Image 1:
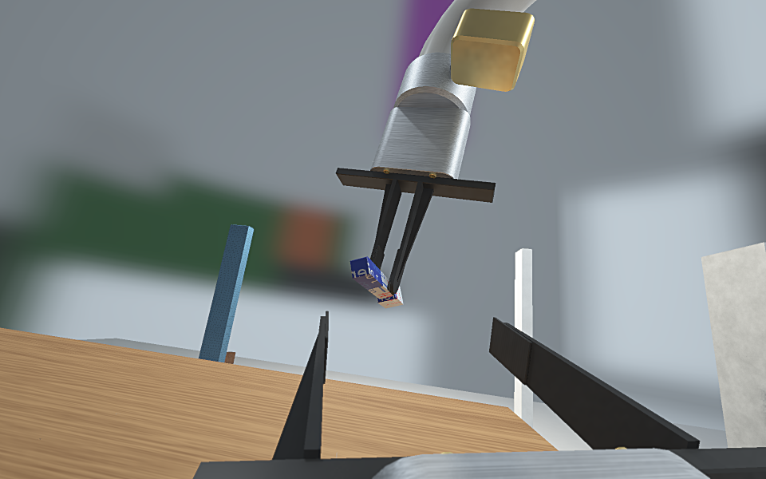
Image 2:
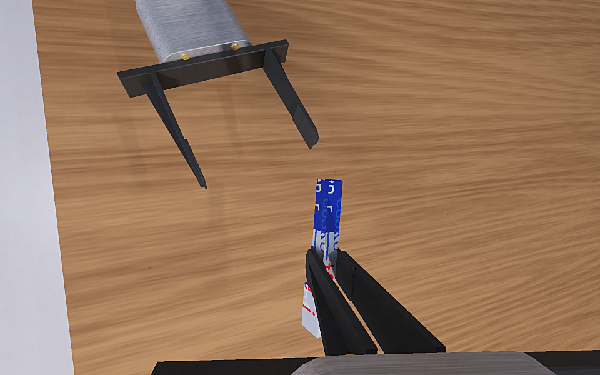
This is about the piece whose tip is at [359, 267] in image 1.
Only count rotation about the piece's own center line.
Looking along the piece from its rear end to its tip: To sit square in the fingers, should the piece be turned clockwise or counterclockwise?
Counterclockwise
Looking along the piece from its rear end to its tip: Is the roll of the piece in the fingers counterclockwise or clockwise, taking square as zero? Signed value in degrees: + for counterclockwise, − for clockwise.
-26
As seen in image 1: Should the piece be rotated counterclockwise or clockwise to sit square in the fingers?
Clockwise
